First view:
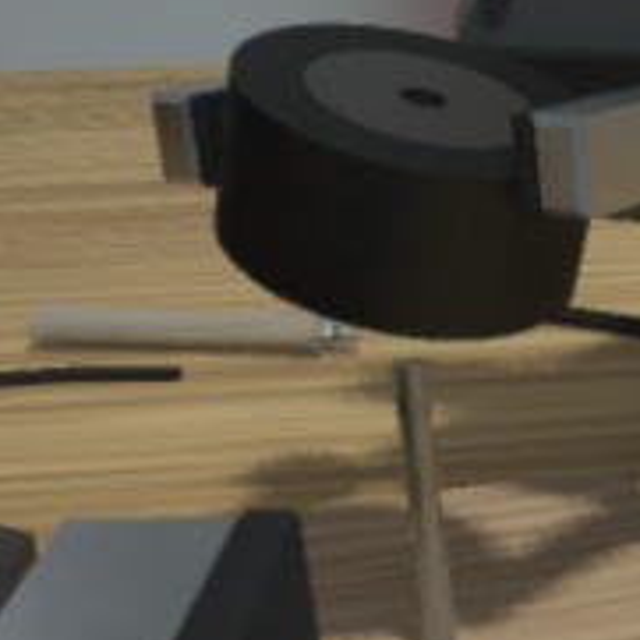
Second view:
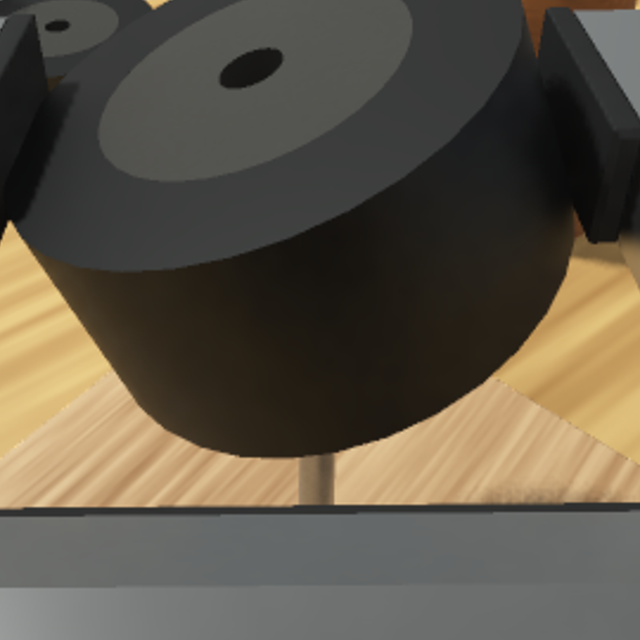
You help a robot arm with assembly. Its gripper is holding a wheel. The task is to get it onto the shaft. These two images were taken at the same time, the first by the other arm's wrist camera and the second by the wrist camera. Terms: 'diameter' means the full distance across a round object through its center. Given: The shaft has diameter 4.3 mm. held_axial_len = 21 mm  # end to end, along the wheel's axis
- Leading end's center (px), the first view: (398, 256)
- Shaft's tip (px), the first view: (407, 362)
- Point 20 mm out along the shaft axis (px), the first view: (389, 201)
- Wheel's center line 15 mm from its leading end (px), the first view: (416, 141)
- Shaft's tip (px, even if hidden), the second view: (318, 327)
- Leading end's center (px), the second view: (332, 245)
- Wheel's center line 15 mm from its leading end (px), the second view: (275, 120)
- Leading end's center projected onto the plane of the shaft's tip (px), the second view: (330, 340)
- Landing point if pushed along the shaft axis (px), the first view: (409, 358)
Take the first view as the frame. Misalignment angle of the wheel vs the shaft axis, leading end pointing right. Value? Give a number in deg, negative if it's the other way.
-14
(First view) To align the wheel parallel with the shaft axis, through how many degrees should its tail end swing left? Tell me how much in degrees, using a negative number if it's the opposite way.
14
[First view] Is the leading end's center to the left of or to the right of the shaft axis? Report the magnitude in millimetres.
0 mm
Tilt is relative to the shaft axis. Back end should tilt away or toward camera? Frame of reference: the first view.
away
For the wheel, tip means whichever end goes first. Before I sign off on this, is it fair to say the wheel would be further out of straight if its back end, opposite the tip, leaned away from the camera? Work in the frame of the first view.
No
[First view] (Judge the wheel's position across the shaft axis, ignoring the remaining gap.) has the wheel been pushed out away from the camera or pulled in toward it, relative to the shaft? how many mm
pushed out away from the camera, 2 mm
